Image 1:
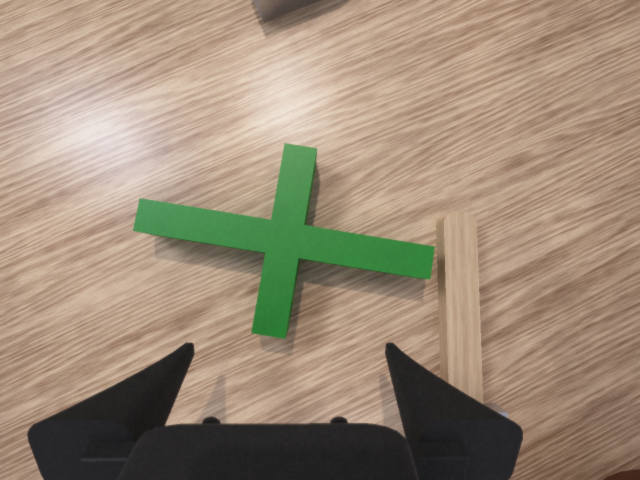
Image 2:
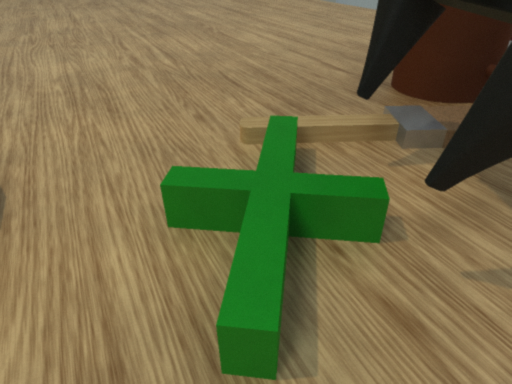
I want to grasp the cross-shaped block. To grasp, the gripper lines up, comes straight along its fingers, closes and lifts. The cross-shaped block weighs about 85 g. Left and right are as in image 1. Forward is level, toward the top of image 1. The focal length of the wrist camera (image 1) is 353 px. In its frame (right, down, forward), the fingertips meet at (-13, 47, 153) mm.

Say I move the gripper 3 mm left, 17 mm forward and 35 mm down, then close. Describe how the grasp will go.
It's held firmly, and lifts cleanly.
